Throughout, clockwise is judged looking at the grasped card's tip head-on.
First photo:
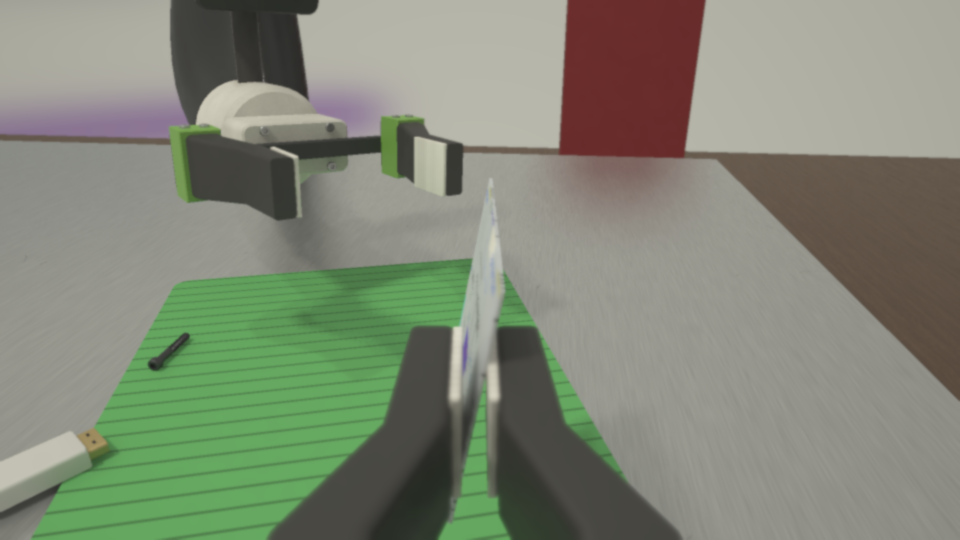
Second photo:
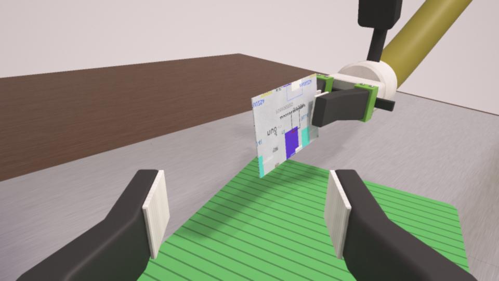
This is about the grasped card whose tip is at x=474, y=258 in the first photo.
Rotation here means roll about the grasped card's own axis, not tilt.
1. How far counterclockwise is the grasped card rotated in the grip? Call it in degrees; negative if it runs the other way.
11
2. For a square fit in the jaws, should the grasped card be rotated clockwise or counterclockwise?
Clockwise
